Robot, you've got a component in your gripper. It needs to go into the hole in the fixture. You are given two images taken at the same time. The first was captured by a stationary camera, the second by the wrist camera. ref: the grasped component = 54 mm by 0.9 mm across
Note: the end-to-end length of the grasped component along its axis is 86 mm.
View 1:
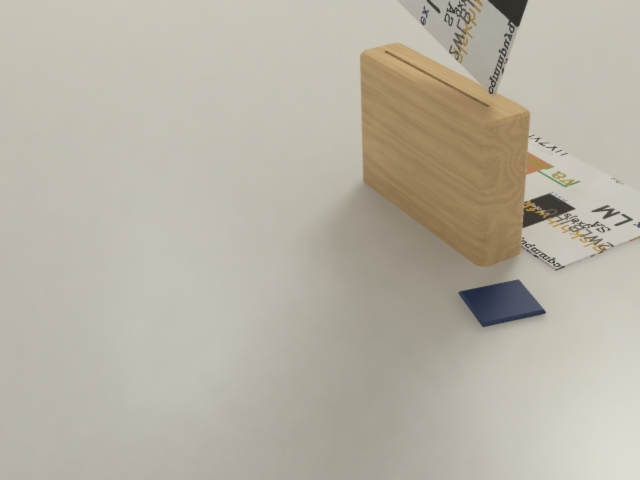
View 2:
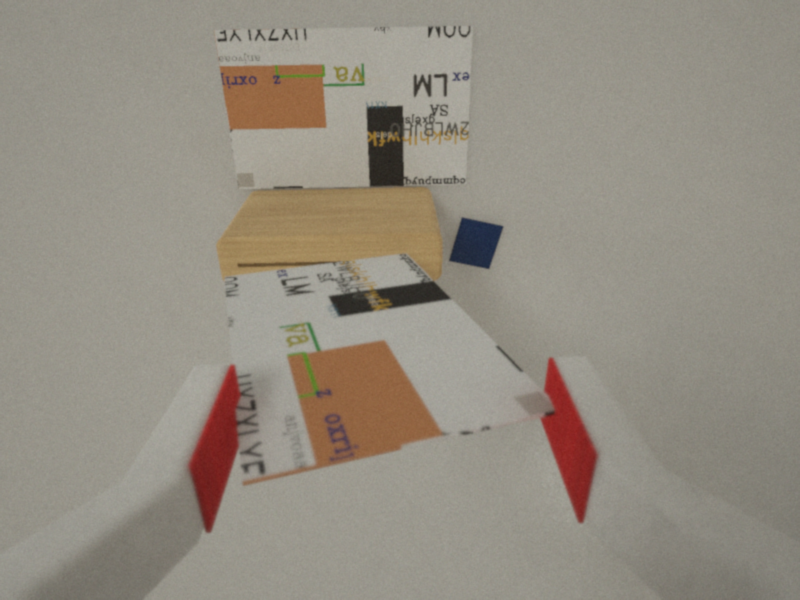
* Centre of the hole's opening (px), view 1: [433, 77]
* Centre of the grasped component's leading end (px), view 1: [442, 45]
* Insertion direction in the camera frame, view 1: [0.04, 0.85, 0.52]
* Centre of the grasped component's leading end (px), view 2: [319, 265]
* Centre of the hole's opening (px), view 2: [324, 263]
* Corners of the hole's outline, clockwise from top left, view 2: [240, 263], [408, 259], [408, 263], [241, 267]
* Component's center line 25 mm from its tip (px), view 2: [336, 298]
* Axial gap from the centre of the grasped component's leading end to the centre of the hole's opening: 9.2 mm
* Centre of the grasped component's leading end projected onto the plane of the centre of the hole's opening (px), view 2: [322, 253]
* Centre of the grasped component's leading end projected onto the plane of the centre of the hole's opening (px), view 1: [442, 74]
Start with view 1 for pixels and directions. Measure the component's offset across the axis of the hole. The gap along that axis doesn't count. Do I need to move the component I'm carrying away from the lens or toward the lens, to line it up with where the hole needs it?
I need to move it toward the lens.
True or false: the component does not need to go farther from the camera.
True
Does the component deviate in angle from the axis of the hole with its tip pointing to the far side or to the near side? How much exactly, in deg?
11.2 deg to the far side
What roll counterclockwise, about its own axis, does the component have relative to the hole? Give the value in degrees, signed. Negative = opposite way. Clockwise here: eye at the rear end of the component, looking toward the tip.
-0.3
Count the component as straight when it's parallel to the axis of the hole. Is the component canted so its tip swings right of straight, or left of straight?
Left
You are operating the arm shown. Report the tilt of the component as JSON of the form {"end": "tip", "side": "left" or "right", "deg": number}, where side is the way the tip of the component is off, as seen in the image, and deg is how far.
{"end": "tip", "side": "left", "deg": 12.9}
